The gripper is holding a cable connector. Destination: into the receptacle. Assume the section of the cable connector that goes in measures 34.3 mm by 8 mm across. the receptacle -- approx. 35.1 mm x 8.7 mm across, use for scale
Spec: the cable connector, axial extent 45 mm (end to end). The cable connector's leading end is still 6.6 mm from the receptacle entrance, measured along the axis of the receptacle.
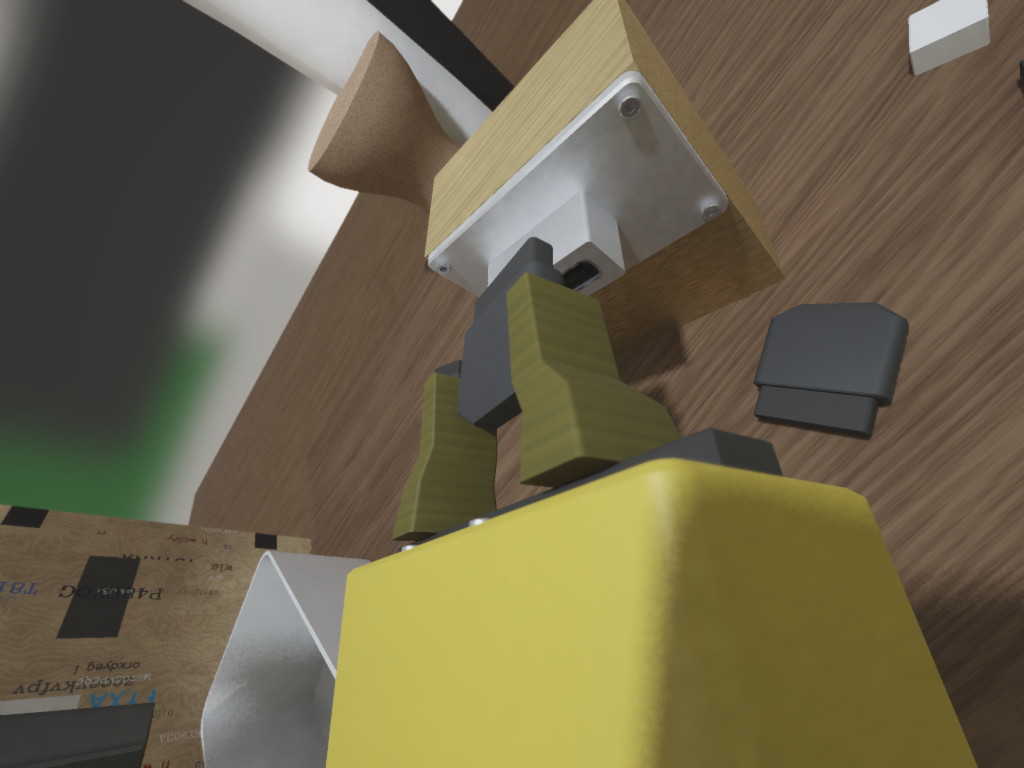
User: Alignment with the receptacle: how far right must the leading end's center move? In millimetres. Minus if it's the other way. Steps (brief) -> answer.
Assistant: Leading end at (510, 277), receptacle at (552, 293)
Gap along the axis ≈ 6.6 mm
Pushed straight in, it lands at (510, 261)
Its miss has a component of 40.1 px left
Scale that way ≈ 3.1 px/mm
Offset = 40.1 / 3.1 = 12.9 mm
Answer: 12.9
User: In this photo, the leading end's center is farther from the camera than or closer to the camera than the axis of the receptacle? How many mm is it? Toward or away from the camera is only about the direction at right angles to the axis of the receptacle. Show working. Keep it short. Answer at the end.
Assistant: Leading end at (510, 277), receptacle at (552, 293)
Gap along the axis ≈ 6.6 mm
Pushed straight in, it lands at (510, 261)
Its miss has a component of 33.8 px closer to the camera
Scale that way ≈ 2.14 px/mm
Offset = 33.8 / 2.14 = 15.8 mm
Answer: closer, 15.8 mm
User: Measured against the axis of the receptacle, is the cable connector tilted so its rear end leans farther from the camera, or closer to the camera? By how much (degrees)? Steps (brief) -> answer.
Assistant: If it were straight, the cable connector would be seen about 48° from end-on
It's seen about 47° from end-on
Its rear end leans 48 - 47 = 1° closer to the camera, so its leading end points farther from the camera
Answer: closer, 1°
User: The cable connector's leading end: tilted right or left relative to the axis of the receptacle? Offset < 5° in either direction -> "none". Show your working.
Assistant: Leading end at (510, 277)
30 mm back along its center line: (507, 361)
If it were straight, that would be at (511, 363)
The difference has a component of 3.8 px left
At about 3.74 px/mm, that's 3.8 / 3.74 = 1.0 mm
Its rear end leans asin(1.0 / 30) = 2° that way, so its leading end points right
Answer: none
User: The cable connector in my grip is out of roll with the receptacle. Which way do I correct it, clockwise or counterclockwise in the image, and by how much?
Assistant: Clockwise, by 12°.
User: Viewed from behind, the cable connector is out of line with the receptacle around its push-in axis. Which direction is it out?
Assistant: Counterclockwise
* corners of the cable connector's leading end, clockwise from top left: (531, 233), (555, 246), (494, 312), (473, 304)
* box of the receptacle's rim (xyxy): [510, 261, 599, 320]
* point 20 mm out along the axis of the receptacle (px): (555, 342)
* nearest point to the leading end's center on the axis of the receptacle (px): (553, 308)
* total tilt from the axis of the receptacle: 2°
